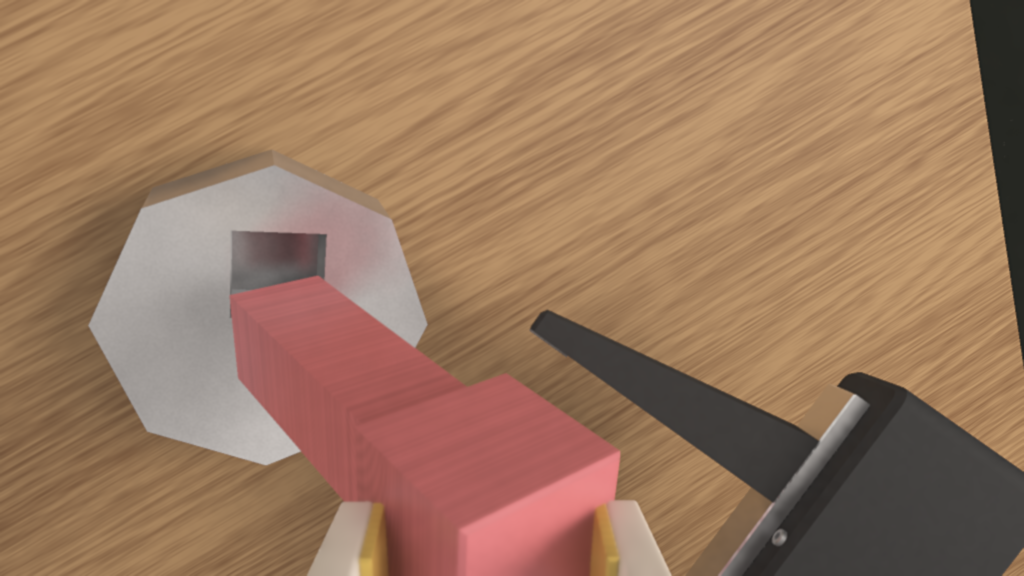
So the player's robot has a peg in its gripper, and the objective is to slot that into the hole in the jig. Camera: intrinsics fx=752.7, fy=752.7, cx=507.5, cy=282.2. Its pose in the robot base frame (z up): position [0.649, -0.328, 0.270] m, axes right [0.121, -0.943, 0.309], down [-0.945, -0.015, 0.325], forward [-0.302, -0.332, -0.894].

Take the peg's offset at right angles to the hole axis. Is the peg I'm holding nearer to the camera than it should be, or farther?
It's farther than it should be.

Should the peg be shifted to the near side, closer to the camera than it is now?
Yes

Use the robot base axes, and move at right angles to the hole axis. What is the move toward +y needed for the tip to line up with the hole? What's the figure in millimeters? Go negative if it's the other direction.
-0.7

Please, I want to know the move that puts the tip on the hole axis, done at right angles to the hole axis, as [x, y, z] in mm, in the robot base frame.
[10.2, -0.7, 0.0]
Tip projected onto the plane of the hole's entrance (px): (275, 306)

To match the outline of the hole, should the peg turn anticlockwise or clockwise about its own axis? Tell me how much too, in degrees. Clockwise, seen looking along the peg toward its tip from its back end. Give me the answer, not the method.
Clockwise, 6 degrees

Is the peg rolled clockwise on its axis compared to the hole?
No

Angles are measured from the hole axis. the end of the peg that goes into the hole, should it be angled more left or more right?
right

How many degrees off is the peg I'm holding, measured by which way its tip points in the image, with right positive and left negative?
-21°

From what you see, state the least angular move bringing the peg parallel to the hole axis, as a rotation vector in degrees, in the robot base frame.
[-21, 2, 0]
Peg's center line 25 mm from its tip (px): (313, 359)
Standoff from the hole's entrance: 15.5 mm
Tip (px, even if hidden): (276, 324)
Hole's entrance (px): (278, 276)
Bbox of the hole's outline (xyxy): [229, 230, 326, 318]

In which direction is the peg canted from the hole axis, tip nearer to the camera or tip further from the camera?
Nearer
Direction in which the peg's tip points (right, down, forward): [-0.62, -0.34, 0.71]
